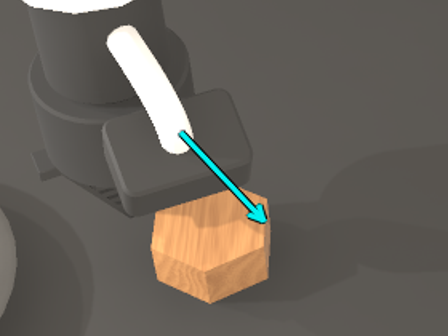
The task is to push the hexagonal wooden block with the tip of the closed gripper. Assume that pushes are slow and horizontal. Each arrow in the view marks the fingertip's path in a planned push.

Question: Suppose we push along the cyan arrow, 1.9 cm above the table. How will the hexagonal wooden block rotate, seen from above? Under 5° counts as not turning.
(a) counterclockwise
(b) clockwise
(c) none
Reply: b
